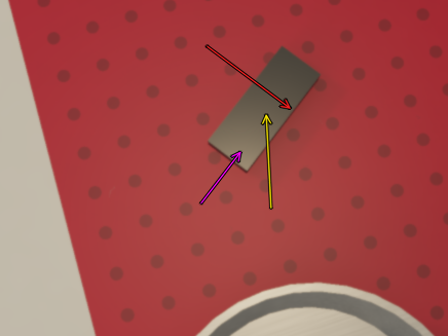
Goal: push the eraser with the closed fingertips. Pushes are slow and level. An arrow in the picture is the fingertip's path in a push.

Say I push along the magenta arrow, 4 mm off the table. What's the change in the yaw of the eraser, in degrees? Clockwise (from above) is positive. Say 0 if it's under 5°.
0
